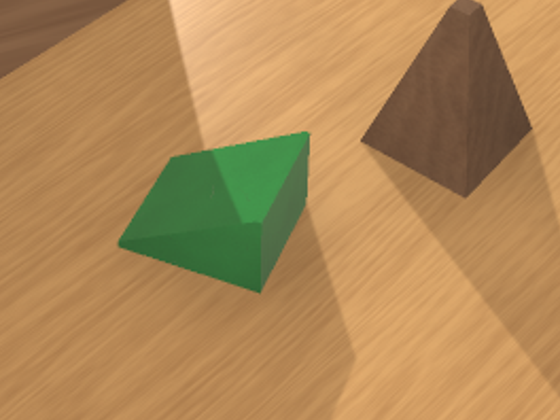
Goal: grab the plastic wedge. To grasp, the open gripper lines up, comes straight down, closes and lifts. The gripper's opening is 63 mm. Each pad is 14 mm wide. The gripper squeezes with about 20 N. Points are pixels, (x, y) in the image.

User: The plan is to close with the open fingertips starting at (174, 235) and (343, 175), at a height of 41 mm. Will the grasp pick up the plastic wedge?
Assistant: No
